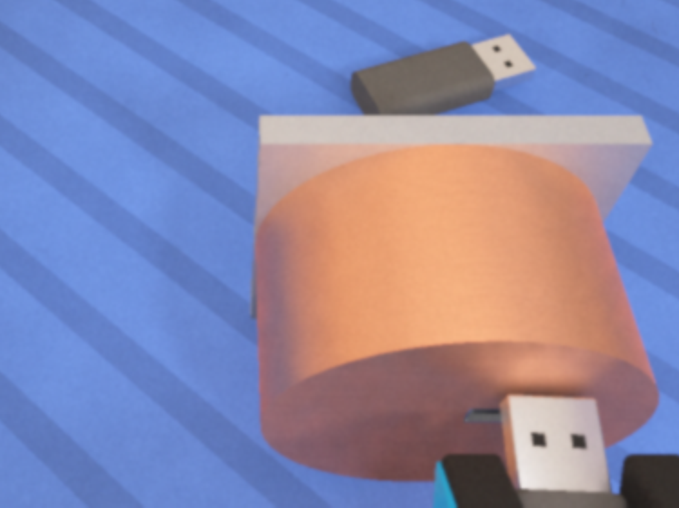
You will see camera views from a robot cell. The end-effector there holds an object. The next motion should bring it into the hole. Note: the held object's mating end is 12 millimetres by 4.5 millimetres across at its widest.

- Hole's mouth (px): [510, 415]
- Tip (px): [546, 399]
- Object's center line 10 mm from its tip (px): [558, 478]
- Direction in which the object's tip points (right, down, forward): [0.04, -0.84, 0.53]
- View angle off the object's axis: 78°
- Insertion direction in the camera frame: [0.00, -0.76, 0.65]
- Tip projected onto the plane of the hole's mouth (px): [545, 395]

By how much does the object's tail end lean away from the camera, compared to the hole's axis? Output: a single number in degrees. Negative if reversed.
7

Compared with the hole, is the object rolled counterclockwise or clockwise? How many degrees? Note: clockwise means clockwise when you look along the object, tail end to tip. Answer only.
0°

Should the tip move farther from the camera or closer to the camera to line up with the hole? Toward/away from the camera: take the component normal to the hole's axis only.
Farther

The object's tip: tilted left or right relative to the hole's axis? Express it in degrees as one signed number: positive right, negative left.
5

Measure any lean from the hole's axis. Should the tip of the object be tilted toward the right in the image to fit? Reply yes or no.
no
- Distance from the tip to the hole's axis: 8.3 mm
